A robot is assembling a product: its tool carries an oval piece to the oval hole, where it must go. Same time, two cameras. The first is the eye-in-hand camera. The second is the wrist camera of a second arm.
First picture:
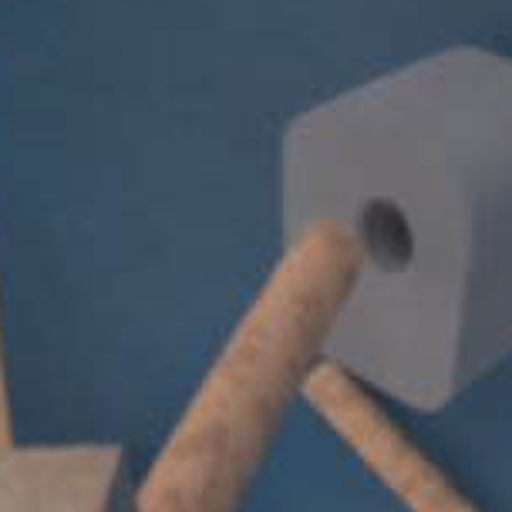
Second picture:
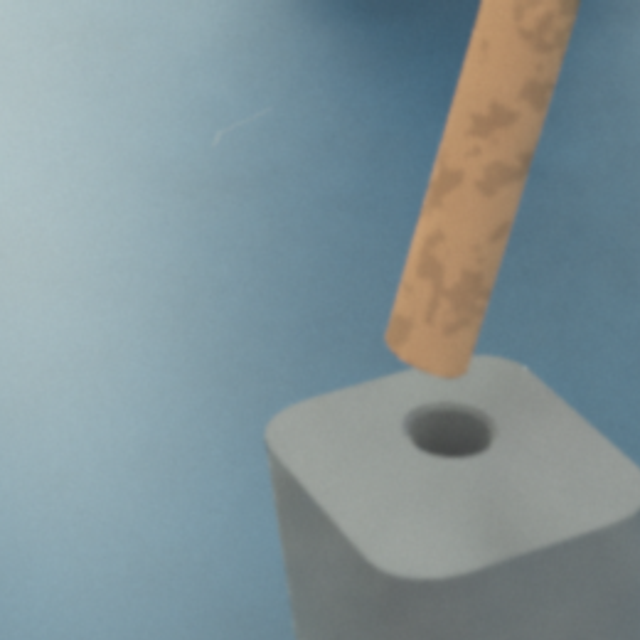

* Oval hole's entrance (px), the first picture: (383, 239)
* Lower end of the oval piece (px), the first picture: (331, 252)
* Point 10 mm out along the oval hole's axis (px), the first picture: (307, 287)
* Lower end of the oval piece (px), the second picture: (425, 357)
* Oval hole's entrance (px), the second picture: (449, 429)
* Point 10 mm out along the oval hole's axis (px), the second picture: (438, 311)
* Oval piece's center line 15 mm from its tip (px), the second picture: (481, 169)
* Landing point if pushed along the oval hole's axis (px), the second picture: (432, 426)
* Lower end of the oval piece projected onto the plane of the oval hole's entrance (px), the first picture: (375, 225)
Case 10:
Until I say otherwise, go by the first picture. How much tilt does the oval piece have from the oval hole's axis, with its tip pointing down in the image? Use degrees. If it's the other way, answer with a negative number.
-17
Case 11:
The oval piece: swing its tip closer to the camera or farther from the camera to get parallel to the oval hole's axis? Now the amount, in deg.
15° closer
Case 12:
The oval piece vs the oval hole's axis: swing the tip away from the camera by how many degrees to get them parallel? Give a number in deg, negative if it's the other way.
-15
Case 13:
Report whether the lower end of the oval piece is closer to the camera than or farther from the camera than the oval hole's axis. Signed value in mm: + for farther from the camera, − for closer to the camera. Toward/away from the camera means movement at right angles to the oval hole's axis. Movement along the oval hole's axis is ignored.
-0.2
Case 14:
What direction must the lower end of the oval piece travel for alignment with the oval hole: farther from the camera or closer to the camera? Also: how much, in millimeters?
0.2 mm farther
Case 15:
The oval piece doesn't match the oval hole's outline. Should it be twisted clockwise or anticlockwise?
clockwise
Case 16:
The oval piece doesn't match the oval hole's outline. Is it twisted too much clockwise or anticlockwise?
anticlockwise
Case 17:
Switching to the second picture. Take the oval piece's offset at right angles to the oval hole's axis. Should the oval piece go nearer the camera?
Yes
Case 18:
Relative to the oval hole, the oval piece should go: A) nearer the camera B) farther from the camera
A
